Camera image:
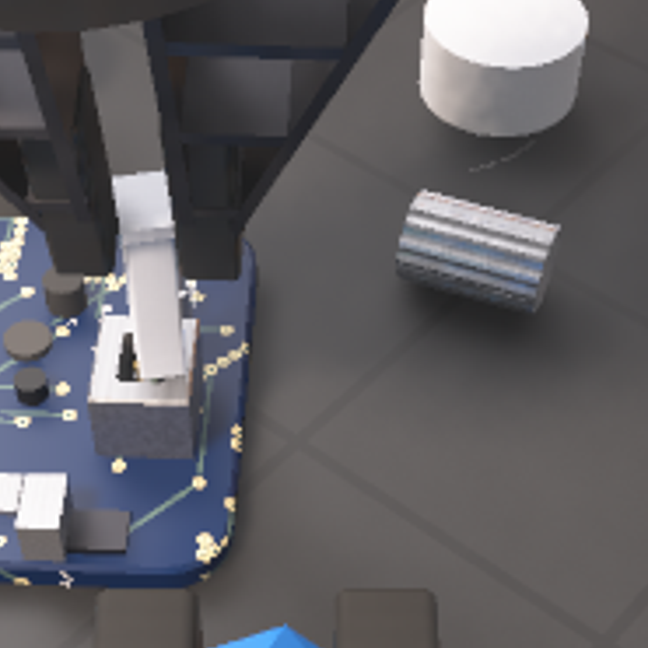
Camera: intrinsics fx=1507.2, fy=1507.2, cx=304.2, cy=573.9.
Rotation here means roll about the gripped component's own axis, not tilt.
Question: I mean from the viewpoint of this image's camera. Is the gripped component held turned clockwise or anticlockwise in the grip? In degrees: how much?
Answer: anticlockwise, 14.6°

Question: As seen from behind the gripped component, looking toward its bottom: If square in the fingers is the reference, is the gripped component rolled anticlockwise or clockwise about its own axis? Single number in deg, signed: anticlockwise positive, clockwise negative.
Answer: 14.6
